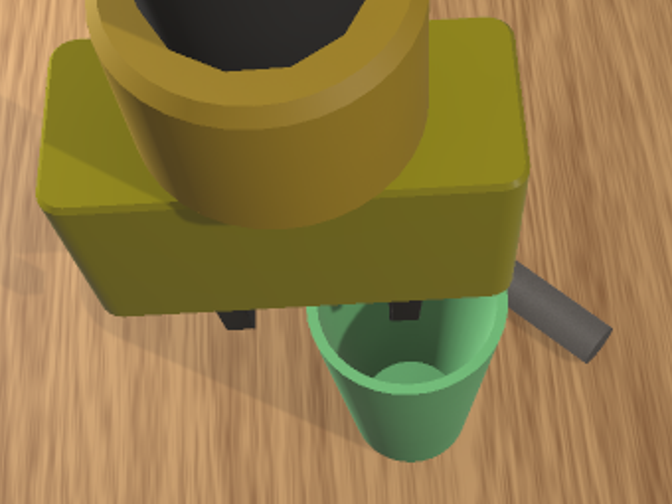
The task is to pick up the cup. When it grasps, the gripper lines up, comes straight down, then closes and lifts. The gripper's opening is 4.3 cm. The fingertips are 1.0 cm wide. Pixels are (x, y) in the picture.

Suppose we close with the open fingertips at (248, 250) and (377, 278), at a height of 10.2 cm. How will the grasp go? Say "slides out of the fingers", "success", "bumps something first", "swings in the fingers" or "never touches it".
never touches it
